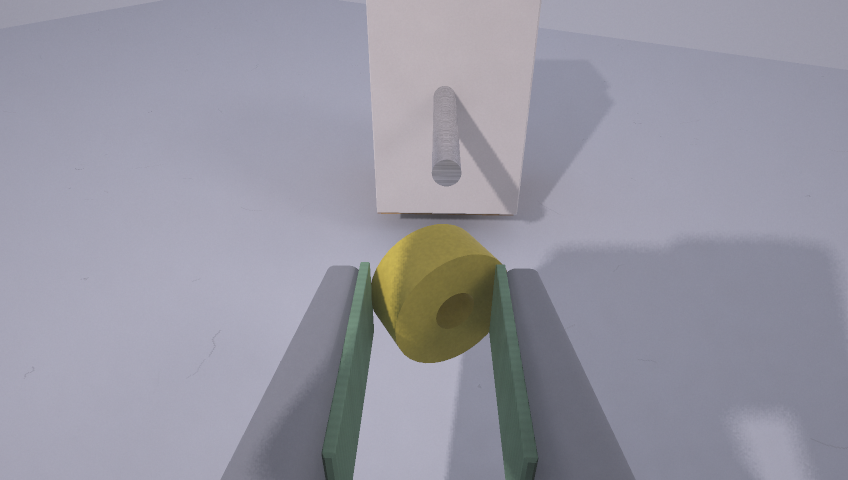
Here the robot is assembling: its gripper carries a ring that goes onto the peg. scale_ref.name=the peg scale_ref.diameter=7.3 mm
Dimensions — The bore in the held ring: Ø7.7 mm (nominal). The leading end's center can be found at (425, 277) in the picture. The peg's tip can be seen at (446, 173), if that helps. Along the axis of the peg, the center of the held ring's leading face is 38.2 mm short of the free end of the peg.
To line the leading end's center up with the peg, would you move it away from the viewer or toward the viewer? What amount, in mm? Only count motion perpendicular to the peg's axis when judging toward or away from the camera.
toward, 3 mm
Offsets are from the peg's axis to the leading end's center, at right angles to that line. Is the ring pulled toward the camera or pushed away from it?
pushed
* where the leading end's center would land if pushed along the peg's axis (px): (428, 182)
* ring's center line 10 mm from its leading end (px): (452, 308)
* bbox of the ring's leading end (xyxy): [369, 223, 477, 326]
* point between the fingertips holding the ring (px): (432, 298)
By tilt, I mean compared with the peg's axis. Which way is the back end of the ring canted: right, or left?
It's canted right.
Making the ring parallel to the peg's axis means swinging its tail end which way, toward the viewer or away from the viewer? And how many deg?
toward, 1°
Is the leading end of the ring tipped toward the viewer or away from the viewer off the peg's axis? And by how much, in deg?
toward, 1°
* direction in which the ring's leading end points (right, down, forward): [-0.47, -0.50, 0.73]
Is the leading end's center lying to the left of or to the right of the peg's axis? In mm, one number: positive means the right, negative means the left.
-4
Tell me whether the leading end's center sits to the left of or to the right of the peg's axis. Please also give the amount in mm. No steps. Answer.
left, 4 mm
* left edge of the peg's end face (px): (431, 173)
